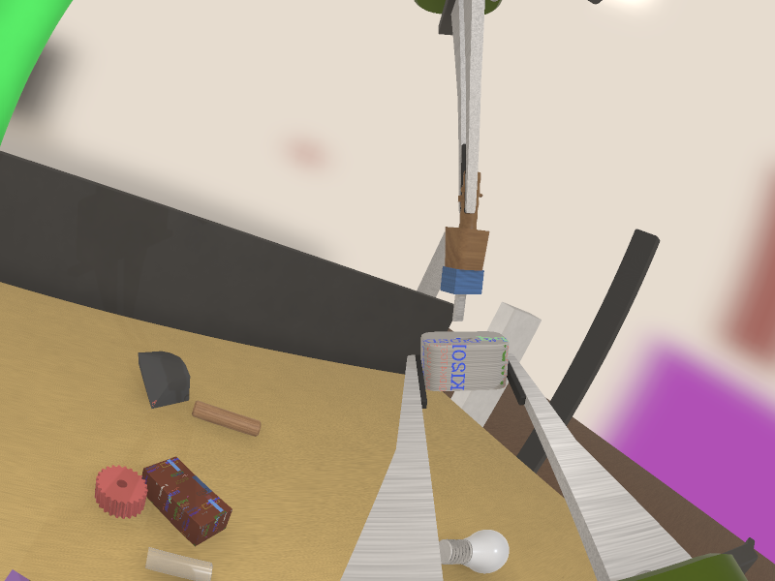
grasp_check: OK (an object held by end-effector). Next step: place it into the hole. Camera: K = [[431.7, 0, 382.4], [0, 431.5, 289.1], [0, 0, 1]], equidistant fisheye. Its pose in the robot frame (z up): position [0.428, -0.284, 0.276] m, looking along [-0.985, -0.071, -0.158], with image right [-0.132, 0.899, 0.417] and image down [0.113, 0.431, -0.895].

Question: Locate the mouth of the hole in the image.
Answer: (463, 338)

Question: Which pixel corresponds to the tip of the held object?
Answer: (457, 320)

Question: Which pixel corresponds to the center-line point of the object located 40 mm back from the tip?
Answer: (467, 233)

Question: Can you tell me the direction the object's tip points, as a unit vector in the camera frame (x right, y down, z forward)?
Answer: [-0.09, 0.99, 0.14]

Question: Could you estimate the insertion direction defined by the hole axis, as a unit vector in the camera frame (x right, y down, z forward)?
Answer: [0.00, 0.99, 0.14]

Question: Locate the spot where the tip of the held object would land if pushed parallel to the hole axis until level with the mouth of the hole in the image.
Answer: (457, 323)

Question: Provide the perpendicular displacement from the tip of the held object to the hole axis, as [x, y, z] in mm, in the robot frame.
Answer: [27.5, 1.6, -0.2]

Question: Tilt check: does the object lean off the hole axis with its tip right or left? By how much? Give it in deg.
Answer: left, 5°

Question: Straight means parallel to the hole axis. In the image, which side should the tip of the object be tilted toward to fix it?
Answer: Right

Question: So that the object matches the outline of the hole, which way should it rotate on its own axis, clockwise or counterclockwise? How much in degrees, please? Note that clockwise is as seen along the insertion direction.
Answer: Unclear from this view: probably between 57° clockwise and 22° clockwise. I'd look again from closer, or from another side.

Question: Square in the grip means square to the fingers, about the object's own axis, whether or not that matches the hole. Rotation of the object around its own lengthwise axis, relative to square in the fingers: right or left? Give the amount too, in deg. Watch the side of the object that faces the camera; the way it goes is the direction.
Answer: Can't tell exactly from this view: somewhere between 8° right and 43° right. I'd look again from closer, or from another side.

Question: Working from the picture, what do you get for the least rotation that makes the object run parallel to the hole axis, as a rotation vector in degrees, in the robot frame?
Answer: [5, 1, 0]

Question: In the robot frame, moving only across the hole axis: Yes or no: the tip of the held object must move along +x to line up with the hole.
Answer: yes

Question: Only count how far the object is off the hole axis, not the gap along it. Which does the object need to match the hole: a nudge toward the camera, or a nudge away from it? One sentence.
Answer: It needs a nudge toward the camera.
